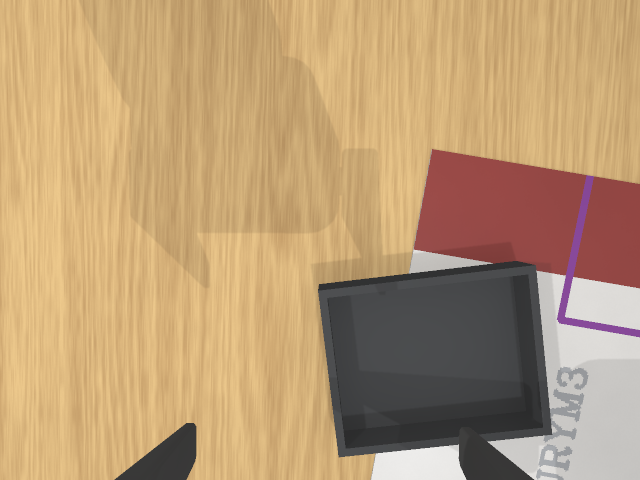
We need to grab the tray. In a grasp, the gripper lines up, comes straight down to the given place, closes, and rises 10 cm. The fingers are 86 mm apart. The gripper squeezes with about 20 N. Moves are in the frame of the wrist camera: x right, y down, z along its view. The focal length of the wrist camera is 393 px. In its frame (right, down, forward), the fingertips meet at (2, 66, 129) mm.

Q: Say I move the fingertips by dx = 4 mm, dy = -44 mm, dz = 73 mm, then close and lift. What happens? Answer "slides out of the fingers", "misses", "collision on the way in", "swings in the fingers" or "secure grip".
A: collision on the way in

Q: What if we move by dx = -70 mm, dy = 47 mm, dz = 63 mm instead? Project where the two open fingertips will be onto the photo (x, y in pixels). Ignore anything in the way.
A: (94, 471) and (269, 474)
